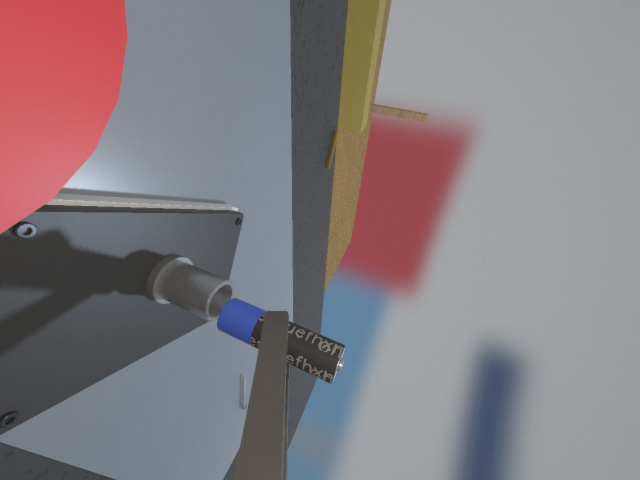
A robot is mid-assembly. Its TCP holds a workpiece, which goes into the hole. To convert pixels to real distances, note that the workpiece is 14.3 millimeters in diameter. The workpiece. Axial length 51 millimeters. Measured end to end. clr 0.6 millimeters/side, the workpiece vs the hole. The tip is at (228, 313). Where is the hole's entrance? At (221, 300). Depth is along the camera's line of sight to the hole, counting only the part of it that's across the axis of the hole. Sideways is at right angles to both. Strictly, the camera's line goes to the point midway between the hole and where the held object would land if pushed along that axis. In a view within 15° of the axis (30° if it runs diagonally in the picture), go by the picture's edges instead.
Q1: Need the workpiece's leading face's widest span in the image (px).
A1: 37 px
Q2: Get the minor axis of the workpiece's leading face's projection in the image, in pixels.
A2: 15 px
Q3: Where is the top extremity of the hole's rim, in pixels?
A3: (229, 285)
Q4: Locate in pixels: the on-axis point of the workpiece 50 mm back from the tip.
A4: (339, 364)
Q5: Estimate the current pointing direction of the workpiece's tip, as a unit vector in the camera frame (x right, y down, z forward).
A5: [-0.92, -0.31, 0.26]
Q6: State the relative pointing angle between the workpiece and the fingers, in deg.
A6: 65°
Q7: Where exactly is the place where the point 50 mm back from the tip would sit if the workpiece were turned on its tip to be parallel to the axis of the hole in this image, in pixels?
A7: (339, 364)
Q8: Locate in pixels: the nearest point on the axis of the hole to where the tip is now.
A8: (235, 307)
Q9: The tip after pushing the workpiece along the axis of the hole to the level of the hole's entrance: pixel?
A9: (213, 306)
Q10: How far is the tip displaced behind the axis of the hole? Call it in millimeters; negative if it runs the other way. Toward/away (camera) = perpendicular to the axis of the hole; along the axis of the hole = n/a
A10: -3.4
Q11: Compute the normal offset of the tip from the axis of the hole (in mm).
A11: 4.9 mm
